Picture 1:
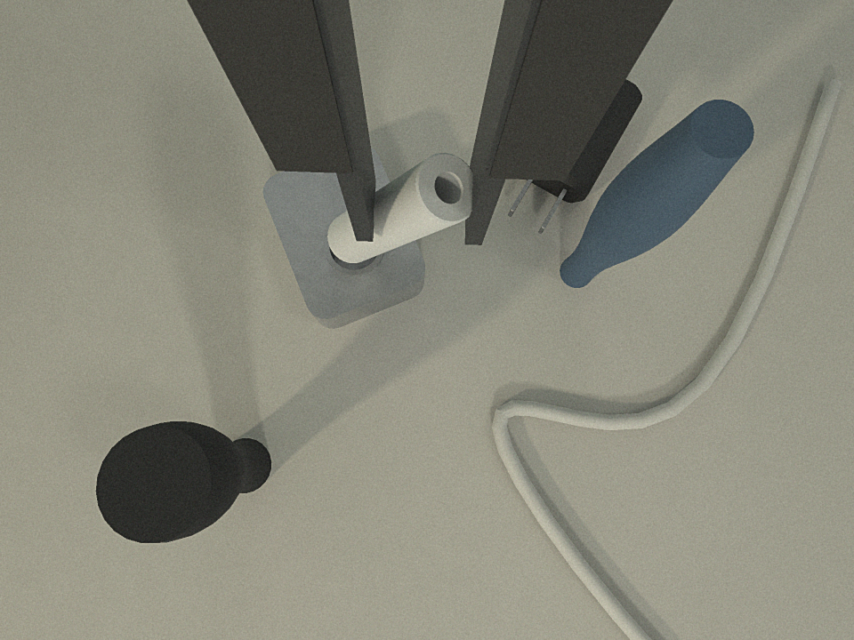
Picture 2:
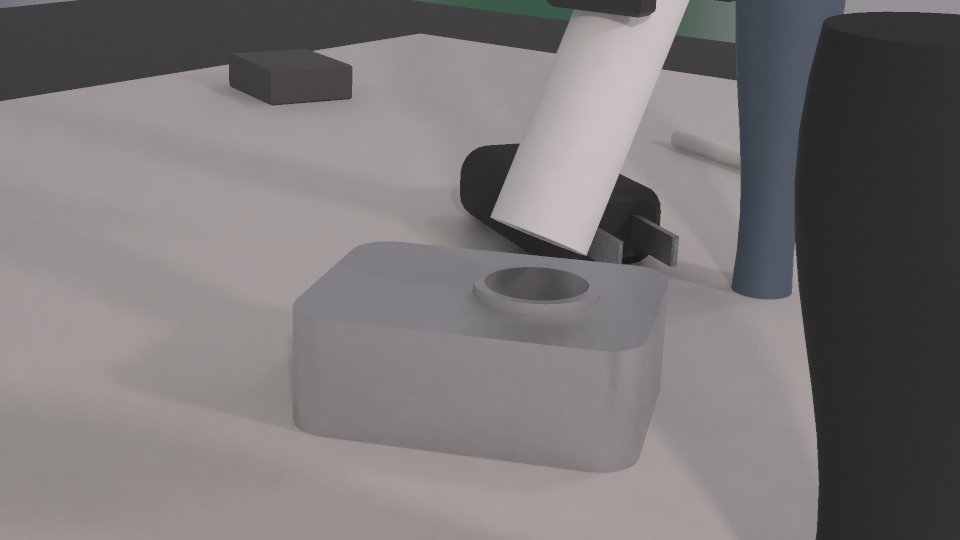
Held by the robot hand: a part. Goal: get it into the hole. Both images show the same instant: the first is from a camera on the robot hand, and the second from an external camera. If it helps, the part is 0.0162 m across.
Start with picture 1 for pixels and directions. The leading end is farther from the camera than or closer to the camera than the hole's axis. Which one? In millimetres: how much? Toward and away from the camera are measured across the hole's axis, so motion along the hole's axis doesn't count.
0 mm
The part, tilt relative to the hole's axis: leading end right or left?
left
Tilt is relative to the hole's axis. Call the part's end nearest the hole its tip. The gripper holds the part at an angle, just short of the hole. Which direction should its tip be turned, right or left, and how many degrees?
Right, 22 degrees
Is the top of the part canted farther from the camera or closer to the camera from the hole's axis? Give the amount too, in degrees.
15° closer
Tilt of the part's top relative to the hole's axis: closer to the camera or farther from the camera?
closer
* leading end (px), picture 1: [351, 238]
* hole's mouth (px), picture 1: [354, 245]
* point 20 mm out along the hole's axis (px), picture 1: [347, 225]
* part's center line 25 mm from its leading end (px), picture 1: [381, 222]
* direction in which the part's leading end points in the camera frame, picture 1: [-0.45, 0.05, 0.89]
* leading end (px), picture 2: [538, 236]
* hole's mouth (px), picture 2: [536, 283]
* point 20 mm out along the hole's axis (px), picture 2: [542, 160]
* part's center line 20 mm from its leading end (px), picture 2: [586, 118]
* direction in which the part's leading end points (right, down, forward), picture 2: [-0.37, 0.93, 0.00]
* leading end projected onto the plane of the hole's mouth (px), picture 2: [536, 283]
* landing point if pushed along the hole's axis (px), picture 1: [354, 245]
